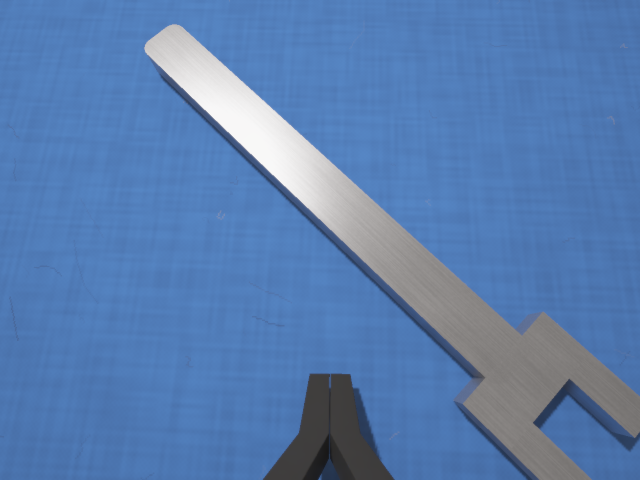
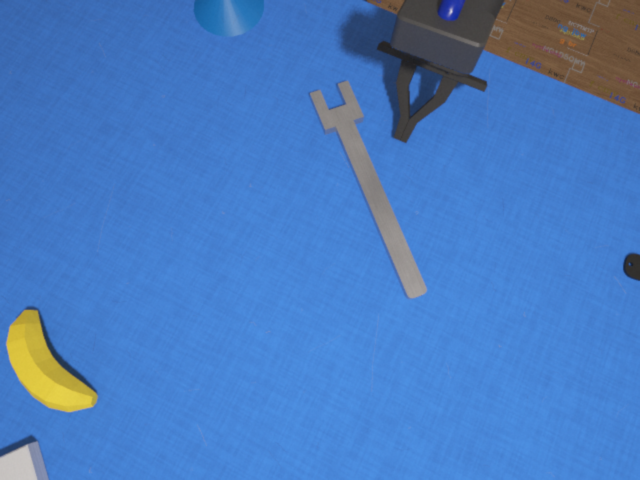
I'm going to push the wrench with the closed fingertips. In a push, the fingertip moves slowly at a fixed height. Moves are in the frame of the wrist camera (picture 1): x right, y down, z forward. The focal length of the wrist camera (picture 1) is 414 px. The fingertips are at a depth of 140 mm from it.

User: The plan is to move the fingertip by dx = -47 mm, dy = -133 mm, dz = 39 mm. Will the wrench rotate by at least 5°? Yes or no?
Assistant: Yes

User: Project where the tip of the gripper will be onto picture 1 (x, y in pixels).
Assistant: (218, 47)

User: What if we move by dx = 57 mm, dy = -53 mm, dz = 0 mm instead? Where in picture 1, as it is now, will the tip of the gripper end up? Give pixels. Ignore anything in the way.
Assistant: (498, 230)
